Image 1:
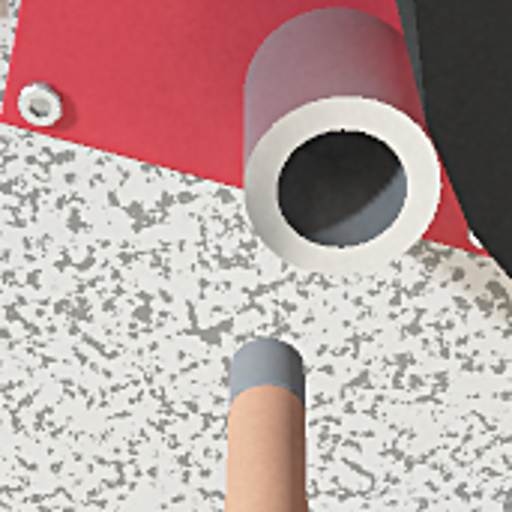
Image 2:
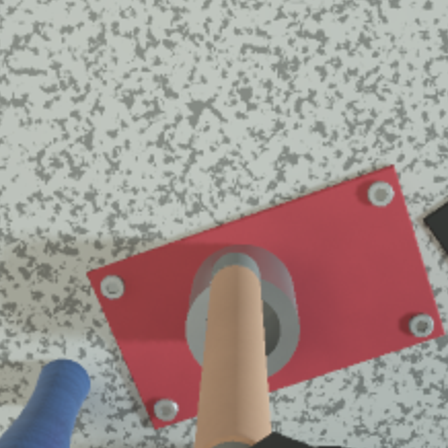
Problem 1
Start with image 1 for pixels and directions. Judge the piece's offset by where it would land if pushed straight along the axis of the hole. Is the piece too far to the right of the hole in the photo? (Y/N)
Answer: N
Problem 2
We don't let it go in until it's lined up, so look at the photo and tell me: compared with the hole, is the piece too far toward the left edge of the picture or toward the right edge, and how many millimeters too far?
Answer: Toward the left edge, 11 mm
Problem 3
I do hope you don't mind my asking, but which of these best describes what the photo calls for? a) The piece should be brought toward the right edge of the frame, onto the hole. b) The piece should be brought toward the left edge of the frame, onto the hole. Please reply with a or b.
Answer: a
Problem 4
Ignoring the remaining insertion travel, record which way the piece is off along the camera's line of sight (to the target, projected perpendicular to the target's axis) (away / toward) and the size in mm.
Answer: Away, 15 mm
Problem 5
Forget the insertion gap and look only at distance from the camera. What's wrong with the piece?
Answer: Too far from the camera.
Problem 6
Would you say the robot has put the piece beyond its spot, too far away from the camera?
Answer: Yes
